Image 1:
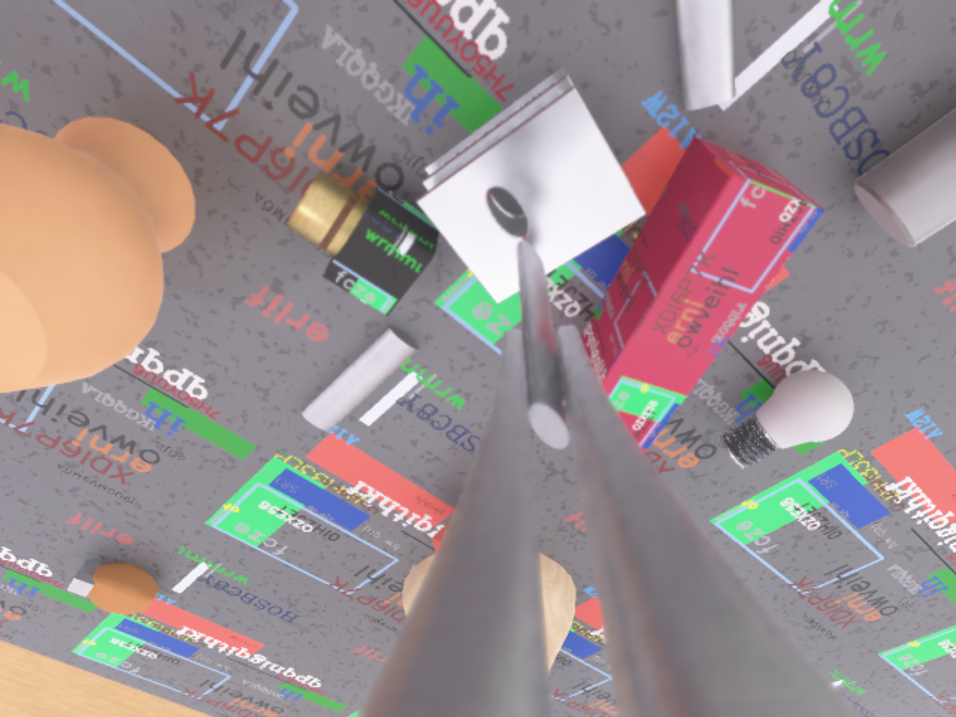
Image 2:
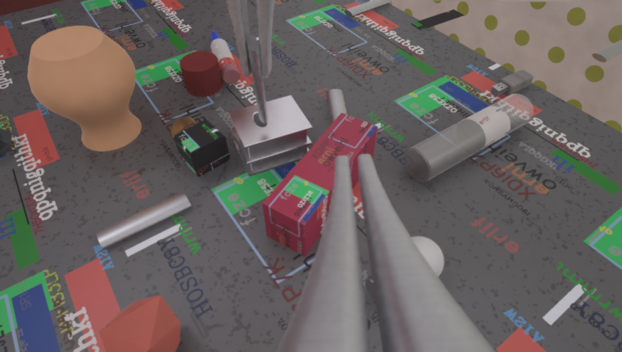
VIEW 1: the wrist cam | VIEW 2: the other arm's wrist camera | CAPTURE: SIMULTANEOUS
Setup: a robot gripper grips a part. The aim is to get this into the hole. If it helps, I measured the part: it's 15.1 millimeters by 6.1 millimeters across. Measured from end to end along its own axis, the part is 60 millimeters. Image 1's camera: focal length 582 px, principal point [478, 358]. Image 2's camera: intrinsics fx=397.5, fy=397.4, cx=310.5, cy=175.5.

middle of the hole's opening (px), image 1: [508, 213]
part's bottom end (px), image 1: [530, 262]
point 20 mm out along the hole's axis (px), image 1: [509, 243]
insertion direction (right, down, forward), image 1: [0.02, -0.58, 0.81]
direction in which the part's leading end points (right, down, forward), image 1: [0.01, -0.67, 0.74]
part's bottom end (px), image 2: [263, 115]
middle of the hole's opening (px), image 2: [259, 119]
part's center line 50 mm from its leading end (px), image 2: [254, 56]
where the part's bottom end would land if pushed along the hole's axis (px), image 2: [264, 128]
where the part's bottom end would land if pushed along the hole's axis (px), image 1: [528, 244]
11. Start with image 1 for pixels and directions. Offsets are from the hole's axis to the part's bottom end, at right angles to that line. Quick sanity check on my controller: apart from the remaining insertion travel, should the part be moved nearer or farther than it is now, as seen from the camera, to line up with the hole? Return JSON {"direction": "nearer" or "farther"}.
{"direction": "nearer"}
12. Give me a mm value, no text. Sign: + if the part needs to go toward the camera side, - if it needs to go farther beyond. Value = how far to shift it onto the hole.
10
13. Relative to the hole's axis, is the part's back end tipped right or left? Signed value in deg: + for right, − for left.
0
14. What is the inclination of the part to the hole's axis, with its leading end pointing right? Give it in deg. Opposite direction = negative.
0
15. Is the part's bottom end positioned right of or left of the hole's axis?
right
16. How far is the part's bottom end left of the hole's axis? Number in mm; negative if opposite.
-5
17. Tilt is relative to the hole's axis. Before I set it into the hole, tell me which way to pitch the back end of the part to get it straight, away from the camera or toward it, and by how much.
Toward the camera by 7°
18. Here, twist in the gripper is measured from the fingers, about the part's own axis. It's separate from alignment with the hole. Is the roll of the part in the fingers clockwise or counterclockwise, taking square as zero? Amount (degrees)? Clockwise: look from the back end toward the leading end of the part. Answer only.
counterclockwise, 21°
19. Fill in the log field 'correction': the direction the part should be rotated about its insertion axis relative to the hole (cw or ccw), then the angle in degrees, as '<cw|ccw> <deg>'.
ccw 9
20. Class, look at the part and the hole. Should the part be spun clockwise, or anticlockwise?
anticlockwise
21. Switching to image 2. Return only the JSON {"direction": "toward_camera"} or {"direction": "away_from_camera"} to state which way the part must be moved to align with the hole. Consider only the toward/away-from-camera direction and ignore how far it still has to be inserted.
{"direction": "away_from_camera"}
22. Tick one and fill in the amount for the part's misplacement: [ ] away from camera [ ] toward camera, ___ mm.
Toward camera, 11 mm
